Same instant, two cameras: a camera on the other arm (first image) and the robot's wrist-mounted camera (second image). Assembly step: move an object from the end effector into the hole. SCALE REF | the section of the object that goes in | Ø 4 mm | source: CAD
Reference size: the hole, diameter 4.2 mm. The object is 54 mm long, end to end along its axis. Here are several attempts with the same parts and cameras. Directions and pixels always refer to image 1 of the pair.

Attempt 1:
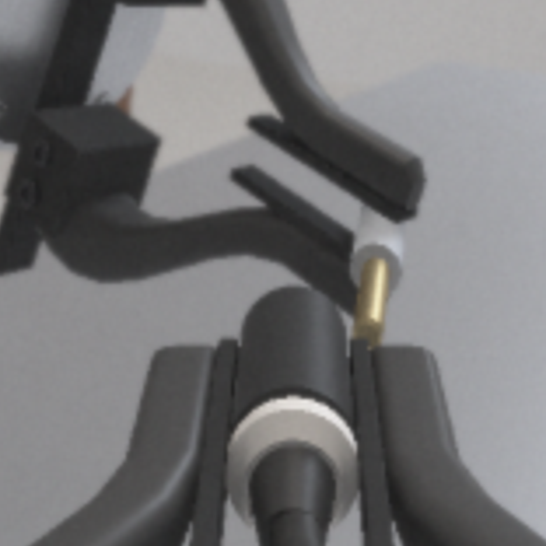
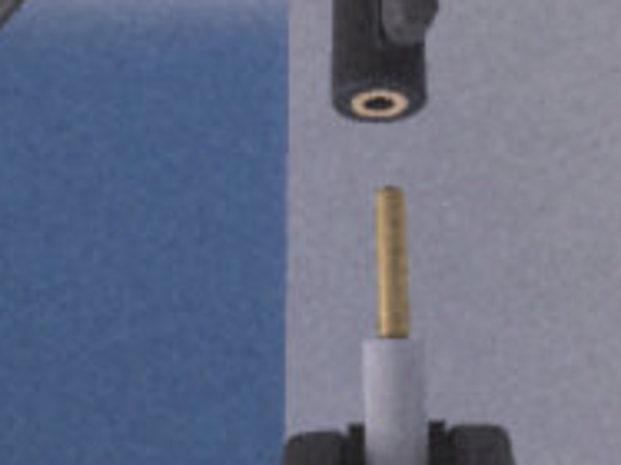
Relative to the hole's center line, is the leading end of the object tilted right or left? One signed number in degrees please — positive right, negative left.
-8
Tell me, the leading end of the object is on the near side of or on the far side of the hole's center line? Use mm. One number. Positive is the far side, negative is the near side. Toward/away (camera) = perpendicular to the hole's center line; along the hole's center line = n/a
+4.6
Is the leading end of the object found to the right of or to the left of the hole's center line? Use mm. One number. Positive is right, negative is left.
+8.8
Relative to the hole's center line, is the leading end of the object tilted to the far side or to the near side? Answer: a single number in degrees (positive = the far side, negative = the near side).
-3
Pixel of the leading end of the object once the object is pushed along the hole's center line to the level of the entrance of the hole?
(372, 372)

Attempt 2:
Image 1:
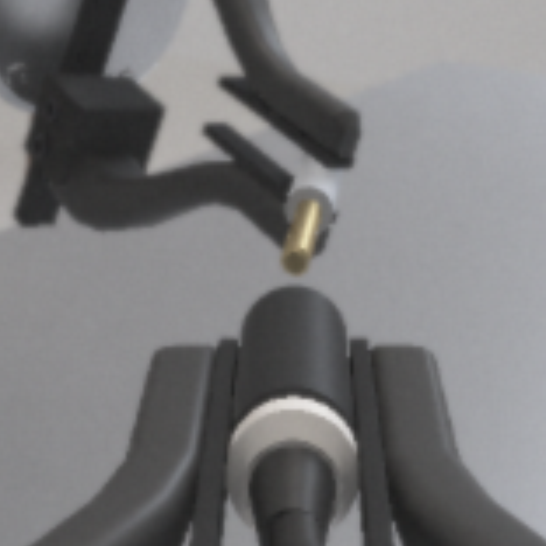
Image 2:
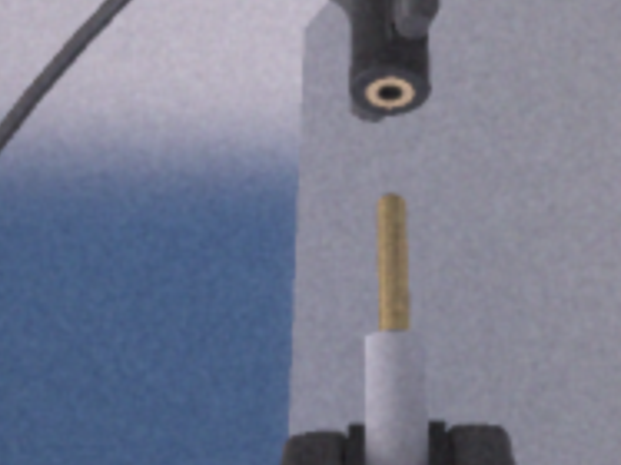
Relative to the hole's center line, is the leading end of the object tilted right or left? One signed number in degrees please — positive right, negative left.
-7
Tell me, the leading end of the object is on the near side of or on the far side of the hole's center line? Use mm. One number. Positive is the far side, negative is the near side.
+0.1
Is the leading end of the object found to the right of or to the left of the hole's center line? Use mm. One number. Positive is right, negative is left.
0.0
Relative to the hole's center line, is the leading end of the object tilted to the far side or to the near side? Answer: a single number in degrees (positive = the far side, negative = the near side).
-3
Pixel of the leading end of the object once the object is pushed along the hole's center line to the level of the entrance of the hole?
(294, 337)

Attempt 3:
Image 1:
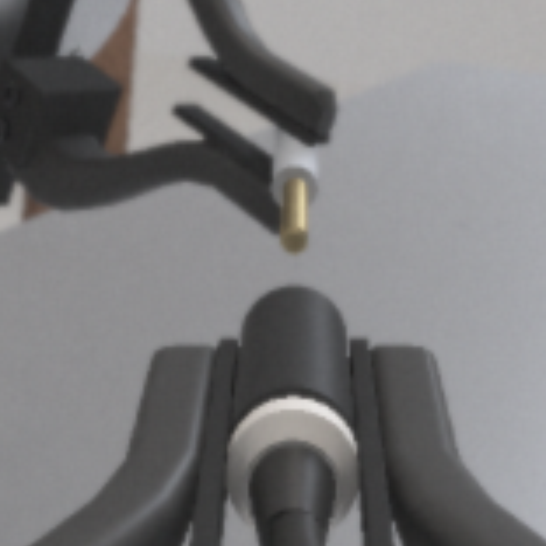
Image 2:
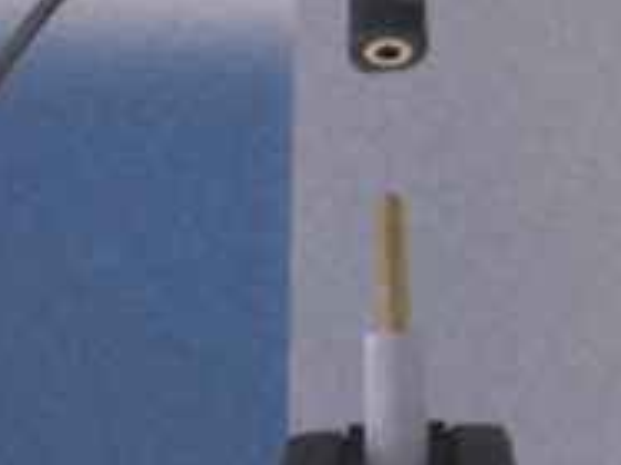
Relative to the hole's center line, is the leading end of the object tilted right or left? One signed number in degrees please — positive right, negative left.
0
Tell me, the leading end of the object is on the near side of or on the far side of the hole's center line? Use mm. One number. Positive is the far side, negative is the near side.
0.0
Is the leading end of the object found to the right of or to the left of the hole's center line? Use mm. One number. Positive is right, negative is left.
0.0
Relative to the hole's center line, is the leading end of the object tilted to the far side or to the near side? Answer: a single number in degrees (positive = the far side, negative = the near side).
0
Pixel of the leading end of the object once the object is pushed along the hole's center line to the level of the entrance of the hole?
(293, 337)

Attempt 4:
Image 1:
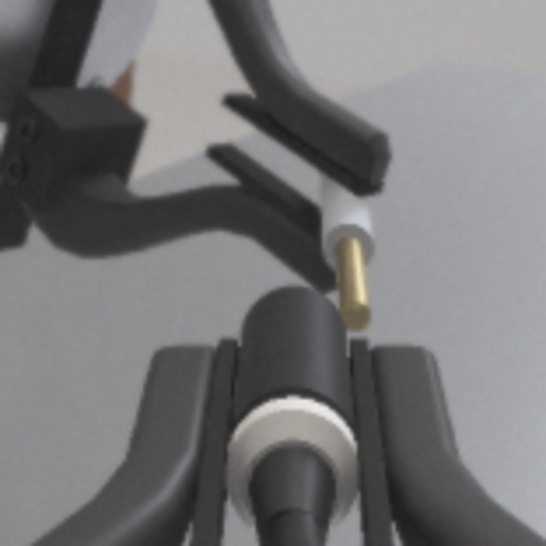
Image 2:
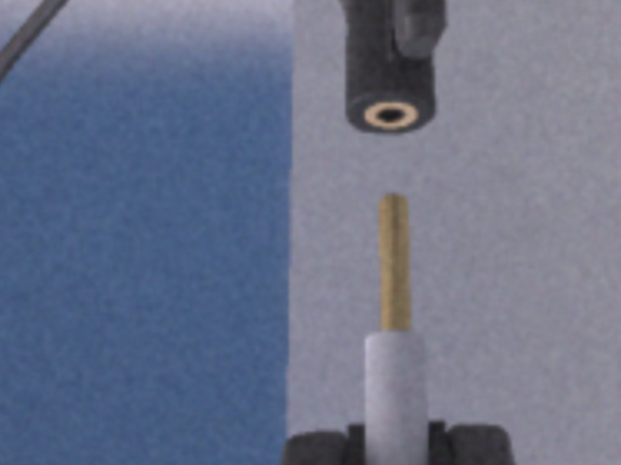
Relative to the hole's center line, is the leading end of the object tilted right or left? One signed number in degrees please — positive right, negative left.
0
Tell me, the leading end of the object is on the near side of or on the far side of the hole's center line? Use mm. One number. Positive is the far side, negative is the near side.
+3.0
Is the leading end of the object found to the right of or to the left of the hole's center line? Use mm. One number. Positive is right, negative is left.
+7.5
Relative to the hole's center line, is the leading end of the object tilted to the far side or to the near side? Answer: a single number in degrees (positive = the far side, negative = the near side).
+1
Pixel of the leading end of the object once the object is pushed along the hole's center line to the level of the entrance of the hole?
(359, 359)

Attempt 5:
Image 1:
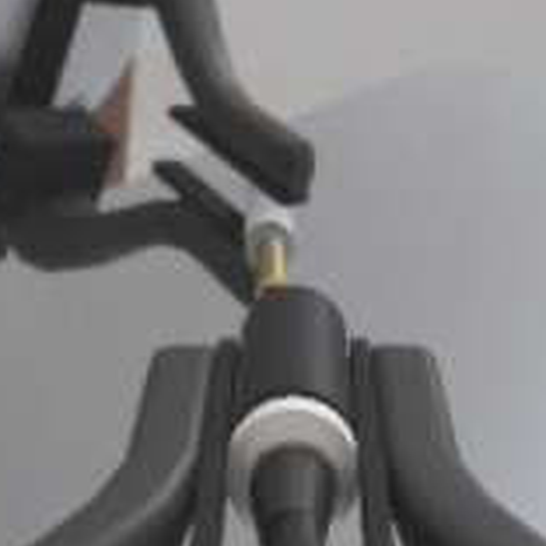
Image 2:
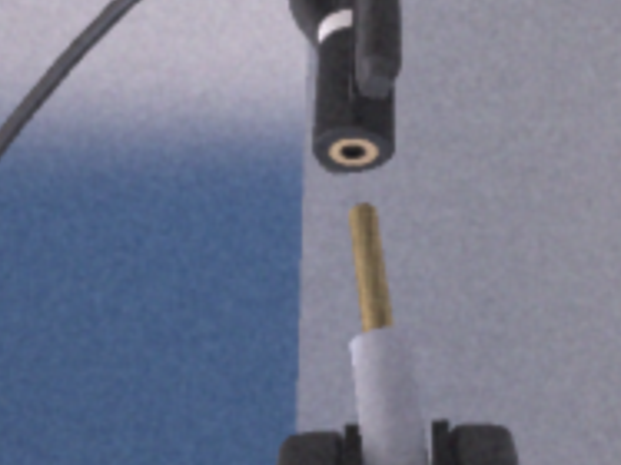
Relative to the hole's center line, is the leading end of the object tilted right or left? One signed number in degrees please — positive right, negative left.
+2
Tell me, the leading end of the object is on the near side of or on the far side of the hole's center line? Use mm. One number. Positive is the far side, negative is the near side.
+0.8
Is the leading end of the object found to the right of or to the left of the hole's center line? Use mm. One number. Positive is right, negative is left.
-2.8
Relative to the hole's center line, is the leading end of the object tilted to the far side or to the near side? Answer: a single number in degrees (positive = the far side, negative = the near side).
-8
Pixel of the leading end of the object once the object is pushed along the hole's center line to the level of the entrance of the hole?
(269, 343)

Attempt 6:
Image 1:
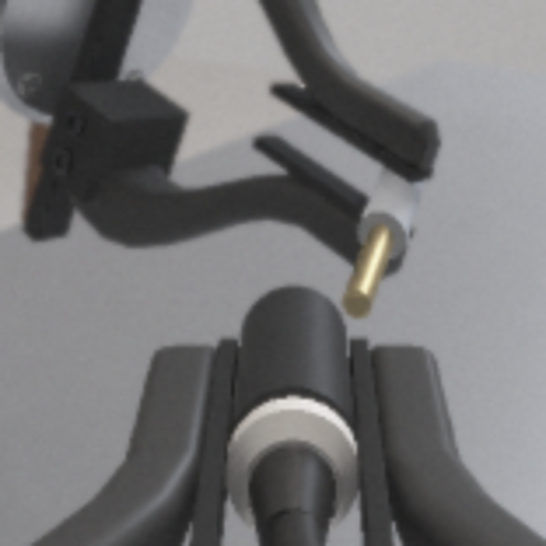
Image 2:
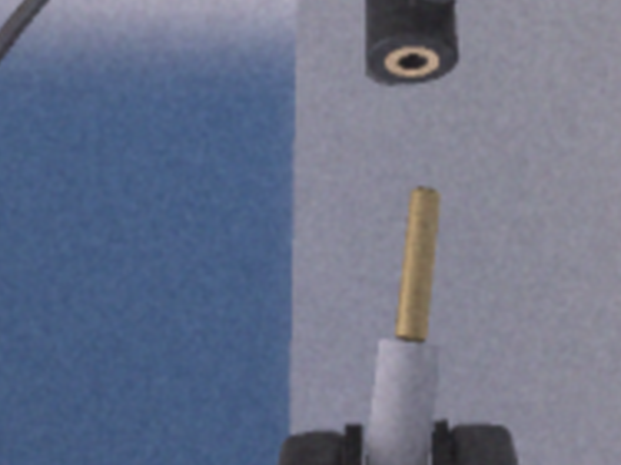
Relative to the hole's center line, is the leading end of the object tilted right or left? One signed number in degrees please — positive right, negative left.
-16
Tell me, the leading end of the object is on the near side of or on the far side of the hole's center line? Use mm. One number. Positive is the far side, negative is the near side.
+4.4
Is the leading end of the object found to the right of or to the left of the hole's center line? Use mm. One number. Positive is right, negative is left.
+7.8
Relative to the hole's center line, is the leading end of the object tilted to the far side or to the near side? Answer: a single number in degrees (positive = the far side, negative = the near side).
+3
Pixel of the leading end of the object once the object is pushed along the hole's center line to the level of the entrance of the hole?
(362, 371)
